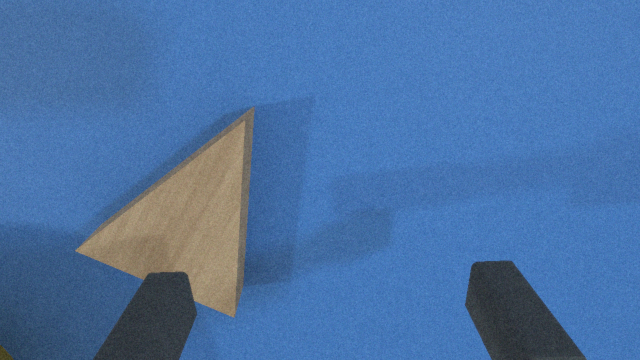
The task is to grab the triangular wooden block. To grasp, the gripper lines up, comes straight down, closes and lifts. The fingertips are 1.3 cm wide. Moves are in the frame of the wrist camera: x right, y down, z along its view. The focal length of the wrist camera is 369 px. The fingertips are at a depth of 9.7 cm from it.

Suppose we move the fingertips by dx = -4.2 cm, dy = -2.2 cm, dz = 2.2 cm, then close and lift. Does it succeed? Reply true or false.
true

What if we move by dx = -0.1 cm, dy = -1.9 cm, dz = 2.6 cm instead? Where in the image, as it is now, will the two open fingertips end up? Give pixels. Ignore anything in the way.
[216, 214] and [432, 206]
